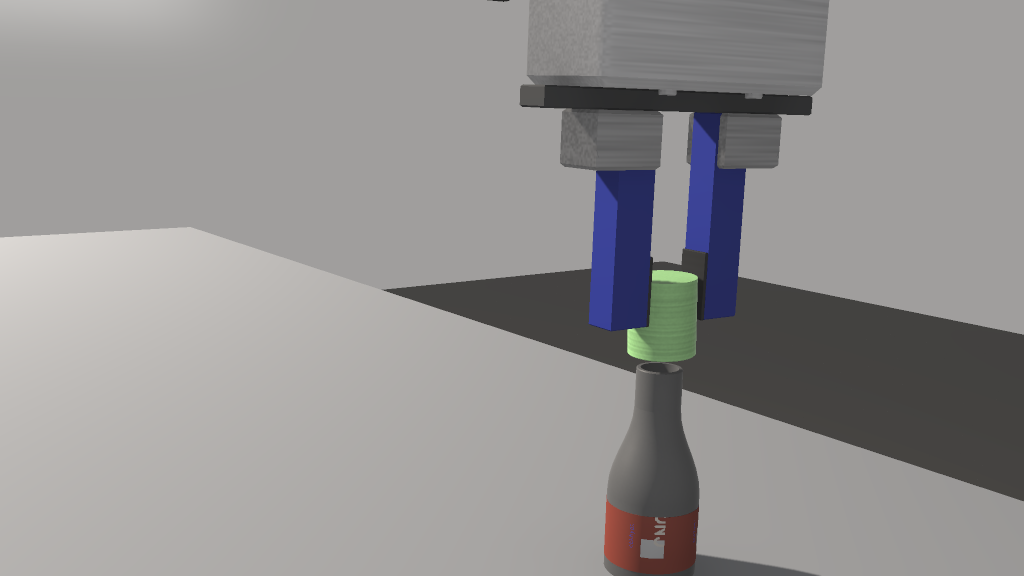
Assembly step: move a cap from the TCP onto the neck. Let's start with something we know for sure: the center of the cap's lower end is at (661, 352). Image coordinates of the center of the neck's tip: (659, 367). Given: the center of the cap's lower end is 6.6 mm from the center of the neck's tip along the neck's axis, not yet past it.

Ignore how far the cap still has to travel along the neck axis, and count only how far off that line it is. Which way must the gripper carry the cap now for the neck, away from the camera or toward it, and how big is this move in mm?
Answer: Away from the camera, 7.4 mm.
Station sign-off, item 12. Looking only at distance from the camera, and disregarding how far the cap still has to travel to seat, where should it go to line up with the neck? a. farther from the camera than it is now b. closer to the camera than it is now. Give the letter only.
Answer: a
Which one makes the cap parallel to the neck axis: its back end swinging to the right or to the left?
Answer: right
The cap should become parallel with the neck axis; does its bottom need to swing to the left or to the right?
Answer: left
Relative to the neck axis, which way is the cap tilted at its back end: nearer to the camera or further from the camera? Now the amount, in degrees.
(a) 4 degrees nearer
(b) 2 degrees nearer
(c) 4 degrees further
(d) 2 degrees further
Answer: b
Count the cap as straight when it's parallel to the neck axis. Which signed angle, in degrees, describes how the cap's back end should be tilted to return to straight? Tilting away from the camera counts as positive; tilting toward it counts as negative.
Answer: +2°
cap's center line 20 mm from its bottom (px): (662, 289)
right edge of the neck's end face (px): (683, 369)
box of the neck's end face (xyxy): [636, 361, 683, 373]
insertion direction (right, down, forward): [-0.03, 0.98, 0.18]
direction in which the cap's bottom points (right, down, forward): [0.01, 0.98, 0.21]
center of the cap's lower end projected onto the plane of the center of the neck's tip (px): (660, 373)
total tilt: 3 degrees
